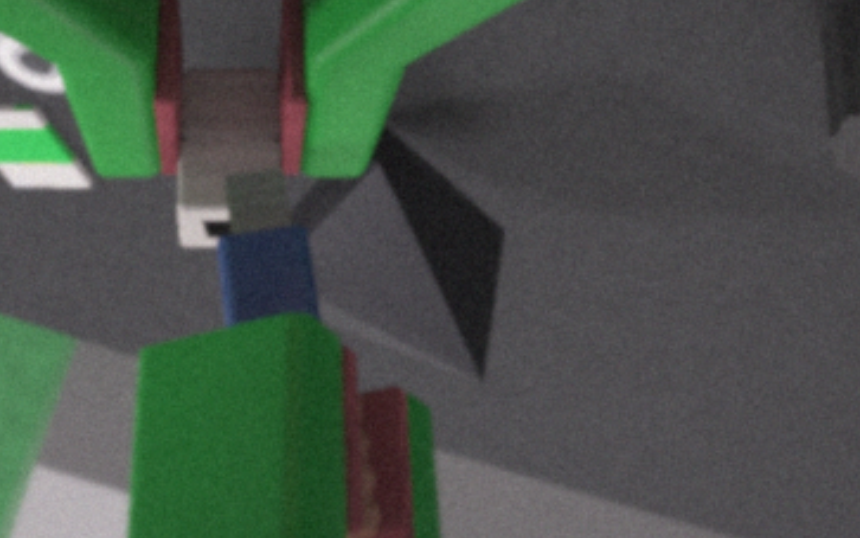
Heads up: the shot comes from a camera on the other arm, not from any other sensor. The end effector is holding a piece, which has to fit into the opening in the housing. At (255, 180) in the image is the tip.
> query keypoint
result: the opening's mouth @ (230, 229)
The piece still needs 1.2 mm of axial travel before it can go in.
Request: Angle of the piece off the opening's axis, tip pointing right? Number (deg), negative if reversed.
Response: -6
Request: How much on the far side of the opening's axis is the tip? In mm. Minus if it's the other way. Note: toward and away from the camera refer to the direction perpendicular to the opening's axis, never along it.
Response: -14
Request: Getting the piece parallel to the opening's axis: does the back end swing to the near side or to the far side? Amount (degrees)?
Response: 0 deg
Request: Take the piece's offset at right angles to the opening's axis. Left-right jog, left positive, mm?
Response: 3 mm
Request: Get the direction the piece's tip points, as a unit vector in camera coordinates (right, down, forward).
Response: [-0.10, -0.92, 0.38]
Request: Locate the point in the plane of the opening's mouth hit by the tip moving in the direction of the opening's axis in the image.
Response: (254, 171)
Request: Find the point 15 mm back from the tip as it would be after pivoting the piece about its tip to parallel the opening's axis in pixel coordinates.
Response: (256, 293)
